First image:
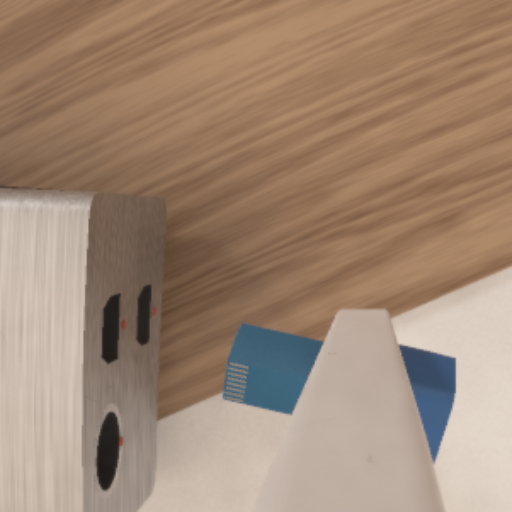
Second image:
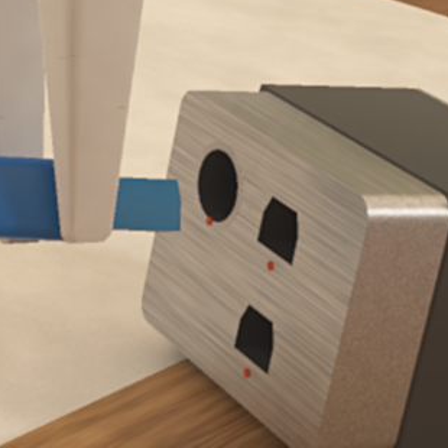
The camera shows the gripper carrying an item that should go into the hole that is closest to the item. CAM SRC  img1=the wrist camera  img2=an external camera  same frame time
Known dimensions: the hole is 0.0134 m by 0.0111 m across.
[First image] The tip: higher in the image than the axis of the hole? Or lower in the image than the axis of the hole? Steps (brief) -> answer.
Tip at [231, 364], hole at [110, 329]
Gap along the axis ≈ 24.9 mm
Pushed straight in, it lands at [105, 354]
Its miss has a component of 25.2 px toward the bottom of the picture
Scale that way ≈ 5.16 px/mm
Offset = 25.2 / 5.16 = 4.9 mm
=> Lower

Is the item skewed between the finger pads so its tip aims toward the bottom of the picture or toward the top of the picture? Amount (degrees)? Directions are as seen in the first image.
Up, 13 deg

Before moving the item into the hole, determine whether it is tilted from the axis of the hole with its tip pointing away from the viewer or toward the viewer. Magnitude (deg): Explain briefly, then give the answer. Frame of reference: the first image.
If it were straight, the item would be seen about 81° from end-on
It's seen about 83° from end-on
Its rear end leans 83 - 81 = 2° away from the viewer, so its tip points toward the viewer
=> Toward, 2 deg

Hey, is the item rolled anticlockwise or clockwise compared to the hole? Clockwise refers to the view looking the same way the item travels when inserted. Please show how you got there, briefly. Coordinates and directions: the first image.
Across its tip, its midline runs from [227, 391] to [235, 336]
Matched to the hole, that would run from [224, 397] to [237, 332]
So it's rolled about 23° anticlockwise
=> Anticlockwise

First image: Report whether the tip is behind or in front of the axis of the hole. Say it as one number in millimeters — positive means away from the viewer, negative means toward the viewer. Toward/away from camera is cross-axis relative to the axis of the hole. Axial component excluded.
-2.6

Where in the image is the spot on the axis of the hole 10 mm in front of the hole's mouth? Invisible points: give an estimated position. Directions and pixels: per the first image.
[159, 333]

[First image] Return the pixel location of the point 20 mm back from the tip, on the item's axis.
[334, 388]

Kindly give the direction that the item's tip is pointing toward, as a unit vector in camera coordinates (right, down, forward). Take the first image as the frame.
[-0.97, -0.22, -0.06]

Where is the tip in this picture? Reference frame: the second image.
[168, 206]

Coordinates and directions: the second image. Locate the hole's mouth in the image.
[279, 228]

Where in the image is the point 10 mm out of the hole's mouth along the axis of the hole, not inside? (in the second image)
[238, 229]

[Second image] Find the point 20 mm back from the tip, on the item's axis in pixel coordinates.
[76, 201]

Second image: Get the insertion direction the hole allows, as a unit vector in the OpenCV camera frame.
[0.92, 0.02, 0.40]

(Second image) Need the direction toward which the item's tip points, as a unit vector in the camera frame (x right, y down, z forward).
[0.96, 0.06, 0.26]

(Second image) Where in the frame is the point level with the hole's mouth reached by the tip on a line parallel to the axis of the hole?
[271, 205]

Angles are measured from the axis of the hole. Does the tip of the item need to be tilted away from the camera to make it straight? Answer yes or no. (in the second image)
yes

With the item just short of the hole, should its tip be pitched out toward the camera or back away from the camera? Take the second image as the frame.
Back away from the camera

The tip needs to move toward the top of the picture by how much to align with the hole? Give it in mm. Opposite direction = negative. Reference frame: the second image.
-4.8
